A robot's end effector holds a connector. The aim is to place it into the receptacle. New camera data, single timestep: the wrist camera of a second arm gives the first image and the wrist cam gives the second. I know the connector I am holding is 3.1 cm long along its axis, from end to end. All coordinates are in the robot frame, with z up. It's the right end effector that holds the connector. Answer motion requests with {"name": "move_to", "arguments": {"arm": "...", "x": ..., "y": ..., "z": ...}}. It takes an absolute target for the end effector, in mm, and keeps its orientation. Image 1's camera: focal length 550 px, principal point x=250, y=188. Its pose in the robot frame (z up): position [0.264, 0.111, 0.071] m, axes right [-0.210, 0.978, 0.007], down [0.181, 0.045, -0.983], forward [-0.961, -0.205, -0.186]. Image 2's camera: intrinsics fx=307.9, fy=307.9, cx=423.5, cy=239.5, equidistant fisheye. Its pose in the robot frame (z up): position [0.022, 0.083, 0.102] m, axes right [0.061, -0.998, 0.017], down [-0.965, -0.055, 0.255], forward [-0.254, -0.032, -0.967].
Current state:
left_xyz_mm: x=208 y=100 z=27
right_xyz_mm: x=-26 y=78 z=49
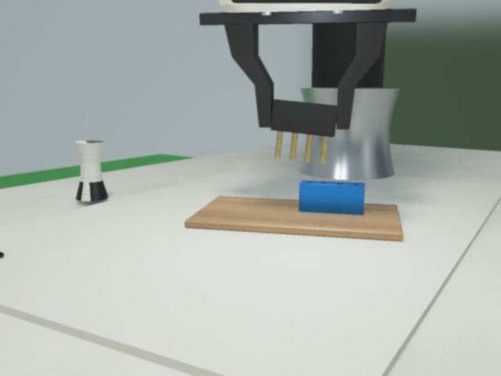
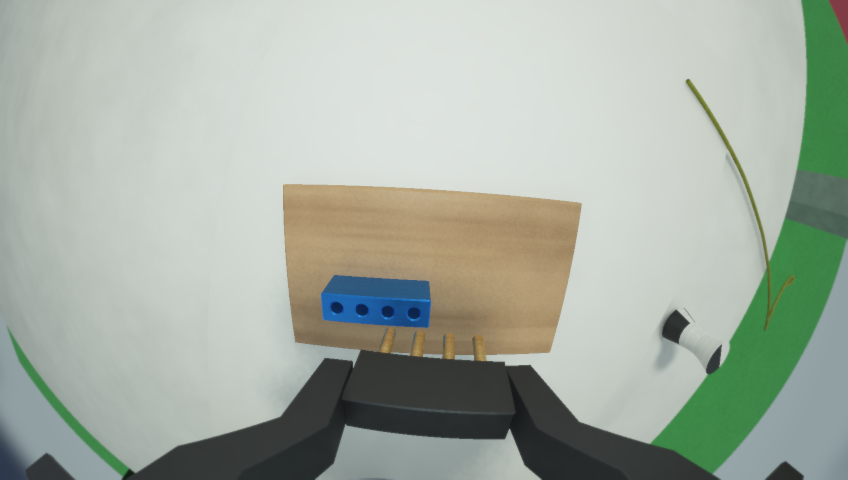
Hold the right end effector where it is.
{"name": "move_to", "arguments": {"arm": "right", "x": -26, "y": 78, "z": 49}}
